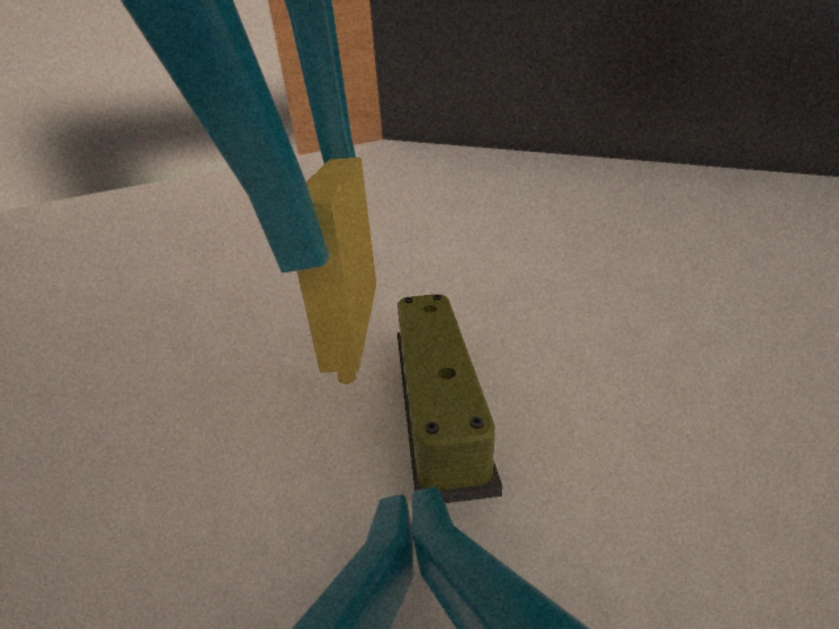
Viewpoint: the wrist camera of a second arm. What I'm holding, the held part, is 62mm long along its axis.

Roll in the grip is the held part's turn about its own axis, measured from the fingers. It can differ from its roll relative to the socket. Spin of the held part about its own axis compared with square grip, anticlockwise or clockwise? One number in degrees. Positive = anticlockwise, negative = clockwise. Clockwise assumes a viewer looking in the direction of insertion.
1
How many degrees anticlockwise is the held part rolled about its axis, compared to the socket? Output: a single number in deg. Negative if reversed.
-6
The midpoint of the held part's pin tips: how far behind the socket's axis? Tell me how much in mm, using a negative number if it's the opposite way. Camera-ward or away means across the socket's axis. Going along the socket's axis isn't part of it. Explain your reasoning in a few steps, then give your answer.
Leading end at [356, 341], socket at [437, 337]
Gap along the axis ≈ 2.3 mm
Pushed straight in, it lands at [357, 346]
Its miss has a component of 0.9 px toward the viewer
Scale that way ≈ 1.42 px/mm
Offset = 0.9 / 1.42 = 0.6 mm
Answer: -0.6
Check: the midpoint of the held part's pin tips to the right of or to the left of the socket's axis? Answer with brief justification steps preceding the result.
Leading end at [356, 341], socket at [437, 337]
Gap along the axis ≈ 2.3 mm
Pushed straight in, it lands at [357, 346]
Its miss has a component of 80.6 px to the left
Scale that way ≈ 2.55 px/mm
Offset = 80.6 / 2.55 = 31.6 mm
Answer: Left
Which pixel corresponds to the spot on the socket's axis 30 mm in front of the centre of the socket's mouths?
[434, 267]
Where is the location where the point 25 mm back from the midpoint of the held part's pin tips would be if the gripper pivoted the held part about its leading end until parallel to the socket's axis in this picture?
[347, 283]
